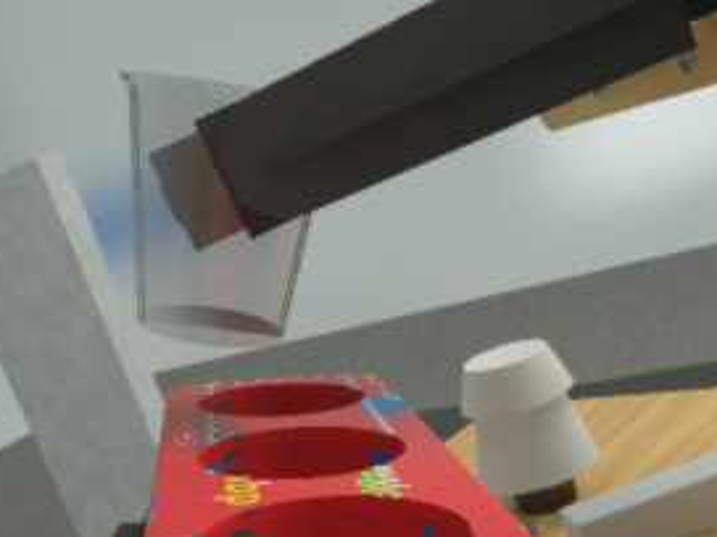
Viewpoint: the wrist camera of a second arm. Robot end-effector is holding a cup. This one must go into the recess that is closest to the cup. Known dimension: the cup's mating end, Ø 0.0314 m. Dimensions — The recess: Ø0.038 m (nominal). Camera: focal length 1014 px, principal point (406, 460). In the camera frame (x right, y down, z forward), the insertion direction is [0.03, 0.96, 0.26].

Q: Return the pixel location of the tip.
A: (211, 326)

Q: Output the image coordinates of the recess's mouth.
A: (282, 398)

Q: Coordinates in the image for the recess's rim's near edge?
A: (286, 416)

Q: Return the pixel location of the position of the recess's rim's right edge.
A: (364, 393)

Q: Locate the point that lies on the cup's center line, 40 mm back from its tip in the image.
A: (230, 136)

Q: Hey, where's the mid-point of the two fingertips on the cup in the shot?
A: (195, 194)

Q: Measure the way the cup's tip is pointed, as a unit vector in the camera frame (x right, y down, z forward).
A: [-0.16, 0.92, 0.35]

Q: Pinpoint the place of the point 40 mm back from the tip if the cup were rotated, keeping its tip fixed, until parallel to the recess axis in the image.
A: (196, 134)

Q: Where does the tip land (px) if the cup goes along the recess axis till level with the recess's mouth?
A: (217, 406)

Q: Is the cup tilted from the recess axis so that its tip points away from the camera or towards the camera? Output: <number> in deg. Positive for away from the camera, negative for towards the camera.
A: +7

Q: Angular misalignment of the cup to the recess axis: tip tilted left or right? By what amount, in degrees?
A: Left, 10°

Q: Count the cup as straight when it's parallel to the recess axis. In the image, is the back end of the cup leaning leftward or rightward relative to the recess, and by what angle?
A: Rightward, 10°

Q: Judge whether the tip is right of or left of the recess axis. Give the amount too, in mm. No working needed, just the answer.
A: Left, 14 mm

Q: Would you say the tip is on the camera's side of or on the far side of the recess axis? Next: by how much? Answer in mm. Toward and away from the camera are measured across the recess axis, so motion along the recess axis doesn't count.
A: Unclear from this view: somewhere between 11 mm to the camera's side and 2 mm to the far side. I'd look again from closer, or from another side.
